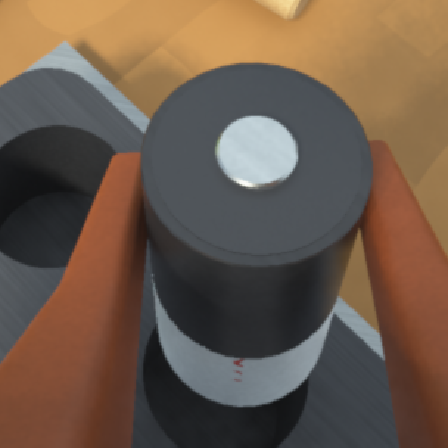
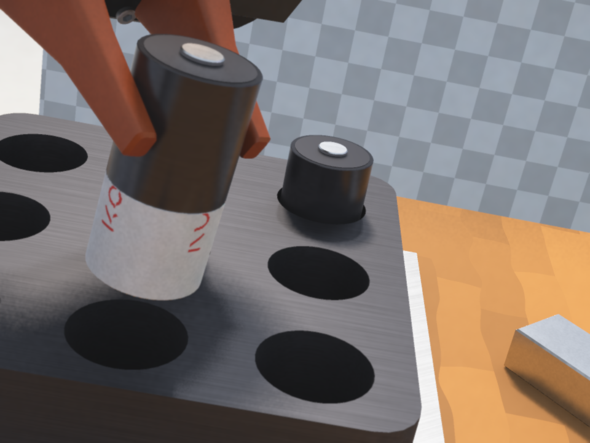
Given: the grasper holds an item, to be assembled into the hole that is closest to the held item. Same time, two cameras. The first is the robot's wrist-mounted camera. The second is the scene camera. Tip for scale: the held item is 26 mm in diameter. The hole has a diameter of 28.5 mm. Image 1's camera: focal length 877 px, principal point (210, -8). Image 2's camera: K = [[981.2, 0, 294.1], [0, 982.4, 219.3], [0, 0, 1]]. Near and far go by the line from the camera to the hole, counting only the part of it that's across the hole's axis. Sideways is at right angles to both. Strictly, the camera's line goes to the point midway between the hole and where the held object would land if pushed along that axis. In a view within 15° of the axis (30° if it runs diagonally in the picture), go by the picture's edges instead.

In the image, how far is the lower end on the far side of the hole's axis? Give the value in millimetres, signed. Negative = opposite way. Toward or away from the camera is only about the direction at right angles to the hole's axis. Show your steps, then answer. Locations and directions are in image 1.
Image 1: lower end at (241, 317), hole at (226, 370)
Image 2: lower end at (143, 268), hole at (126, 332)
Let g be the gap along the axis, d the offset away from image 1's camera, and s the offset to the right in image 1
s ≈ -1.5 mm
In image 1 it looks 7.7 mm out along the axis: 0.26 g + 0.97 d + 0.02 s = 7.7
In image 2 it looks 14.5 mm out along the axis: 0.83 g - 0.56 d - 0.08 s = 14.5
Solving: g = 19.2 mm, d = 2.8 mm
So: 2.8

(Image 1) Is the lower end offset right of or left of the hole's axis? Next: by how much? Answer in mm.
1.5 mm left

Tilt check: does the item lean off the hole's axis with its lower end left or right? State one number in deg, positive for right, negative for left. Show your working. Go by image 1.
Lower end at (241, 317)
50 mm back along its center line: (256, 155)
If it were straight, that would be at (304, 185)
The difference has a component of 56.5 px left
At about 9.15 px/mm, that's 56.5 / 9.15 = 6.2 mm
Its upper end leans asin(6.2 / 50) = 7° that way, so its lower end points right
So: 7
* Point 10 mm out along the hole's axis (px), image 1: (234, 355)
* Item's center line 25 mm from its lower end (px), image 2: (171, 168)
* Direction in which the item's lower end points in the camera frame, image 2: [-0.29, 0.86, 0.42]
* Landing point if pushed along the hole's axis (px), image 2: (134, 340)
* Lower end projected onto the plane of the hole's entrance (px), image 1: (226, 350)
